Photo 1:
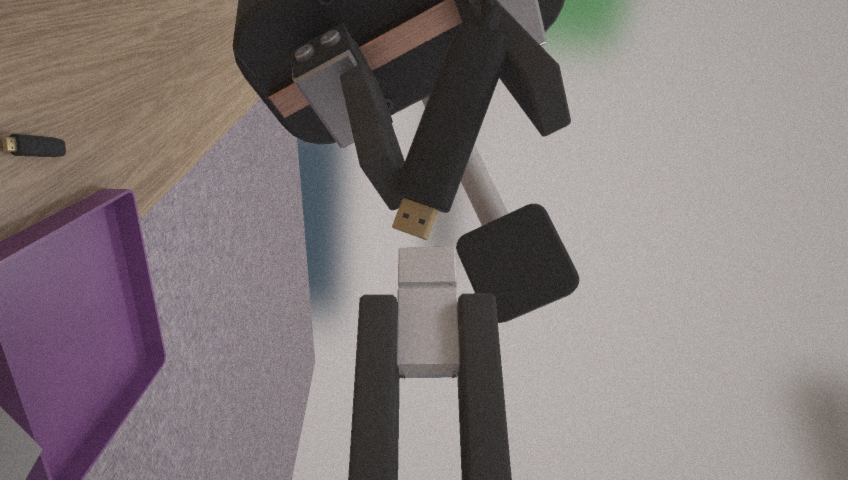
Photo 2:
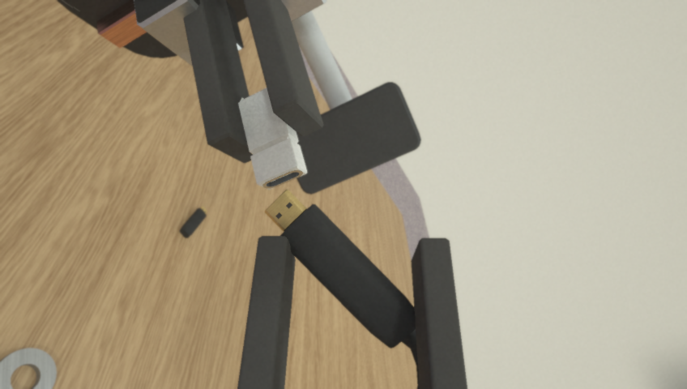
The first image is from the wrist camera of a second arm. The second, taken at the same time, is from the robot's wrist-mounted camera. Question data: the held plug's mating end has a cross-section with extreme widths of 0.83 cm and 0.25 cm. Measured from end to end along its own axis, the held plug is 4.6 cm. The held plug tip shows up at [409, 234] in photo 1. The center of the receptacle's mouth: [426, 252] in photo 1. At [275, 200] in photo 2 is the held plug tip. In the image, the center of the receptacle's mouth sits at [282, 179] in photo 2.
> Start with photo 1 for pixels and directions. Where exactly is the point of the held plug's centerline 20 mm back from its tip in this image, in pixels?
[442, 146]
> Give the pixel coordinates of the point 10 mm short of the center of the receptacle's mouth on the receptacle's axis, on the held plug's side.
[426, 212]
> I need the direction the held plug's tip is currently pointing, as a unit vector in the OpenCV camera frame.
[-0.35, 0.94, -0.04]
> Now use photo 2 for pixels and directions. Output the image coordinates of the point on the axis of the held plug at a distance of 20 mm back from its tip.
[332, 257]
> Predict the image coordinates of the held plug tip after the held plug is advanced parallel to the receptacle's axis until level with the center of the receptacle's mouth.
[272, 185]
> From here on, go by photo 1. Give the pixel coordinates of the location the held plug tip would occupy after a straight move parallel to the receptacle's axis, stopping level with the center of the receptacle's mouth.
[409, 250]
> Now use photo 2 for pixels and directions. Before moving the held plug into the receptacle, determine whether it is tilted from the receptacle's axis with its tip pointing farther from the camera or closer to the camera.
Closer
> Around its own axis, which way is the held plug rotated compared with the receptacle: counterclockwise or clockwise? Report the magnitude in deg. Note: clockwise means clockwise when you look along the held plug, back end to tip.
4 degrees clockwise
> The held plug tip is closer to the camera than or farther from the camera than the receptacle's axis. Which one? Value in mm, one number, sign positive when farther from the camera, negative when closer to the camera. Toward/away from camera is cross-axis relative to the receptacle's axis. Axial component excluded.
2.4
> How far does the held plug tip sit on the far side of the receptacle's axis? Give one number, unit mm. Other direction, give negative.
2.4
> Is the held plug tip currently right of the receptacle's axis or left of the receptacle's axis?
Left
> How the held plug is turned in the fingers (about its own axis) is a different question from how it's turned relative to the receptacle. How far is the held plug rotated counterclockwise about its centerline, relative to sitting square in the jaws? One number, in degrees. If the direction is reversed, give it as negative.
3
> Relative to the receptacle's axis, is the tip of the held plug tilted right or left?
Left
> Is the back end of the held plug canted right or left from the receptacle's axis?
Right
